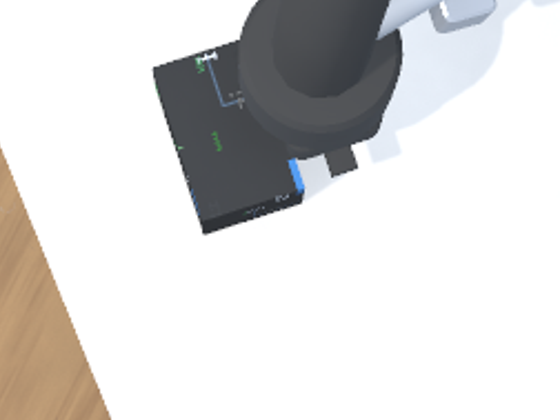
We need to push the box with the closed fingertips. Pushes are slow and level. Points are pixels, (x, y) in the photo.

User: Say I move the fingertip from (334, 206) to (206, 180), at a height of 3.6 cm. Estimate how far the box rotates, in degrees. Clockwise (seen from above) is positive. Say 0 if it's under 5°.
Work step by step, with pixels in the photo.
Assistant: In the photo, it goes mostly left.
The center of mass is at (228, 136).
The push's line passes below the center of mass.
Pushing left, below the center of mass, turns it clockwise.
Answer: 52
